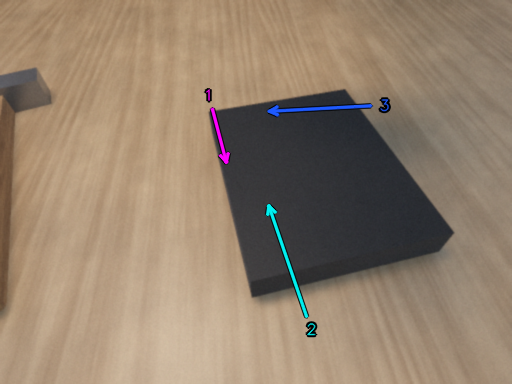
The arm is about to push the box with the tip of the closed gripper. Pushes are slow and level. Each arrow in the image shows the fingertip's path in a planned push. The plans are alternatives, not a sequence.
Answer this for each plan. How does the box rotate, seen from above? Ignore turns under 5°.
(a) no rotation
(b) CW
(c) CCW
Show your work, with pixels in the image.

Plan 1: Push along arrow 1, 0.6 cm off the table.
Center of mass: (308, 171)
Path: (212, 109) to (226, 162)
Looking along the push, its line passes 5.3 cm right of the center of mass.
Pushing on the right turns it counterclockwise.
Answer: c

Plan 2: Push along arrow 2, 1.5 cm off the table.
Center of mass: (308, 171)
Path: (306, 316) to (268, 205)
Looking along the push, its line passes 3.5 cm left of the center of mass.
Pushing on the left turns it clockwise.
Answer: b
